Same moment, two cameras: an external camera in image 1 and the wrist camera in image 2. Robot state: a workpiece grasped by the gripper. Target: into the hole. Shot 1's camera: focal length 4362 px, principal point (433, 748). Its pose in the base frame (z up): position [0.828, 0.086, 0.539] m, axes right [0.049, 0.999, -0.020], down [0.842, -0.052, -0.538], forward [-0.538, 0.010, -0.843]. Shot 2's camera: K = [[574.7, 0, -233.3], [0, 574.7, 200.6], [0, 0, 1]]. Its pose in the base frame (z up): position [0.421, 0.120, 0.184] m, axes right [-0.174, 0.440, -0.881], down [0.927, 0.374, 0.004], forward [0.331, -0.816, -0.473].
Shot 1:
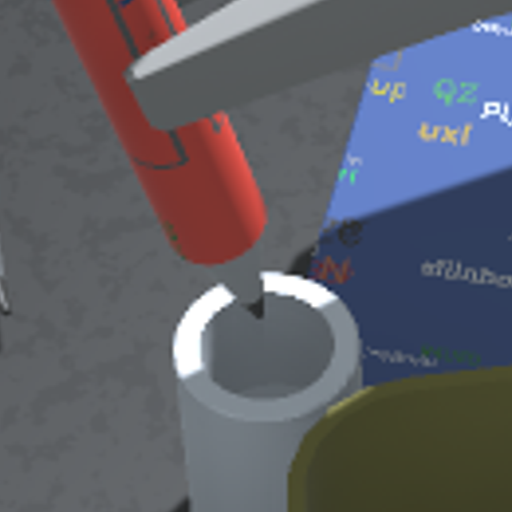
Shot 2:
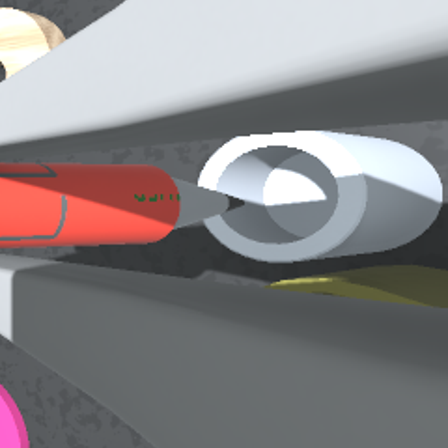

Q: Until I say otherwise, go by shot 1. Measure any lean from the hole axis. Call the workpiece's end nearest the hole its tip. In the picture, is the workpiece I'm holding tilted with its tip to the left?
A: No
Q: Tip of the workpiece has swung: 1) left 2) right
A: 2
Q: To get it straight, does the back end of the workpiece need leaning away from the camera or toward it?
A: Away from the camera
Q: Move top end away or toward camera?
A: away
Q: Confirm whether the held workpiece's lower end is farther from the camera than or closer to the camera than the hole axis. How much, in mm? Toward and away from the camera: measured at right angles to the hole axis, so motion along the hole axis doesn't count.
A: 1.9 mm closer
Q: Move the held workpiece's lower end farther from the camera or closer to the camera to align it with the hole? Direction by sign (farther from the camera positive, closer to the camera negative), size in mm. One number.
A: +1.9
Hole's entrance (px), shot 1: (266, 345)
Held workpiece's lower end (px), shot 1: (259, 314)
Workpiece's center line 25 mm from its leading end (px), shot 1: (214, 217)
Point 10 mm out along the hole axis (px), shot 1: (262, 302)
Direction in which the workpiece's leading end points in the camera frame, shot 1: [0.21, 0.44, 0.87]
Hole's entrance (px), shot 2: (272, 194)
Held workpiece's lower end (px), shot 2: (240, 202)
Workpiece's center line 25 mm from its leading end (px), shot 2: (138, 203)
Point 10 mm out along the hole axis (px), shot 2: (247, 194)
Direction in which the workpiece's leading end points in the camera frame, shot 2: [0.96, -0.01, 0.27]
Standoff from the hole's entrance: 9.6 mm
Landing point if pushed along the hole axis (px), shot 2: (264, 202)
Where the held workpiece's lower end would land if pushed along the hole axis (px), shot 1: (263, 356)
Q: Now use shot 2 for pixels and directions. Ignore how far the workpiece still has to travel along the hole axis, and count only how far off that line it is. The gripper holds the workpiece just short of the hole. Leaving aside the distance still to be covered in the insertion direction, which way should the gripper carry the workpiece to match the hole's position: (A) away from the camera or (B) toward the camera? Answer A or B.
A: B
